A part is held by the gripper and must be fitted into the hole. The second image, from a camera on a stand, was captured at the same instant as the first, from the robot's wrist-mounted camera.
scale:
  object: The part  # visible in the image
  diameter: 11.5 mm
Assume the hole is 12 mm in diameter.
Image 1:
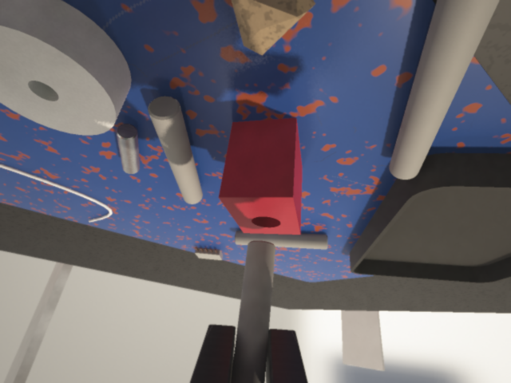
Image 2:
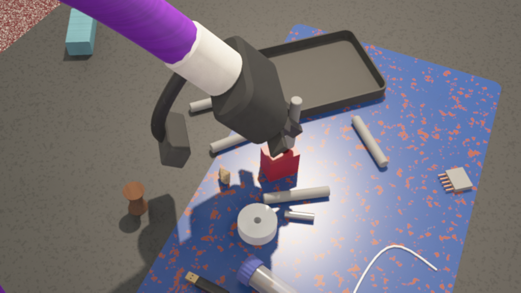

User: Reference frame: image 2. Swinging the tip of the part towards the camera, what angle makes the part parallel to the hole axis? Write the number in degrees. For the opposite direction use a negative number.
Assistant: 0
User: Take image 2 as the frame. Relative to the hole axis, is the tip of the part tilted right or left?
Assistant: Left
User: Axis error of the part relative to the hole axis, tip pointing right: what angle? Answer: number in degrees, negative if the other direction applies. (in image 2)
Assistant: -2
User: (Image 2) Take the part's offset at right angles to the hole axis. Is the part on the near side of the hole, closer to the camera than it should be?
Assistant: No
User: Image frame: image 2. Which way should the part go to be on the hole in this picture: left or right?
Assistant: left
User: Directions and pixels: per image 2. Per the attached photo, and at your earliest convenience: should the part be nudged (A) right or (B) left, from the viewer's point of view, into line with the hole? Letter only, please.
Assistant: B
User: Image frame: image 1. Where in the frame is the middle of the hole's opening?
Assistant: (266, 222)
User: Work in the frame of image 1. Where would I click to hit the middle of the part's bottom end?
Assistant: (261, 243)
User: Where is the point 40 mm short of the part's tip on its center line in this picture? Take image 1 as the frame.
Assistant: (250, 355)
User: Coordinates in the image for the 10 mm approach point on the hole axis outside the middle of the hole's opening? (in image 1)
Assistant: (263, 246)
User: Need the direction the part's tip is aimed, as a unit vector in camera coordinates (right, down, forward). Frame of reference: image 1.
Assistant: [0.11, -0.90, 0.42]
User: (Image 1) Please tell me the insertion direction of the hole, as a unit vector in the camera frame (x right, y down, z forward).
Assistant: [0.10, -0.88, 0.46]
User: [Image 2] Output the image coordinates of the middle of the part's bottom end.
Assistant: (289, 145)
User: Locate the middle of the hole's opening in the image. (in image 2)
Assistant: (283, 149)
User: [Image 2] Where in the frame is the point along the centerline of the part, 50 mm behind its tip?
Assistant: (294, 115)
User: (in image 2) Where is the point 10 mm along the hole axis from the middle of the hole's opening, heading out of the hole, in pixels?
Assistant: (284, 143)
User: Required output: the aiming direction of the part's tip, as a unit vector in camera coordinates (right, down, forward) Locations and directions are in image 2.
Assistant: [-0.06, 0.61, 0.79]
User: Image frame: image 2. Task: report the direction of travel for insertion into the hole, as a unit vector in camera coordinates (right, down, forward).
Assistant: [-0.02, 0.60, 0.80]
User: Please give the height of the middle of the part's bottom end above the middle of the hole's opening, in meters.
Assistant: 0.0076 m
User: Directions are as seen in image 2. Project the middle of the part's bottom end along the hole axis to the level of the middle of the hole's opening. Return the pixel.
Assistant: (288, 149)
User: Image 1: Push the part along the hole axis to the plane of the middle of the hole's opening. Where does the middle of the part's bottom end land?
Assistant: (263, 226)
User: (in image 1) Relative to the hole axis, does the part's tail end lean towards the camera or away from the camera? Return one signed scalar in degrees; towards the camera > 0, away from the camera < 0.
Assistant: -2
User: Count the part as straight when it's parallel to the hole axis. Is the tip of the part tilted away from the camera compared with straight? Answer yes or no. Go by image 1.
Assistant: no
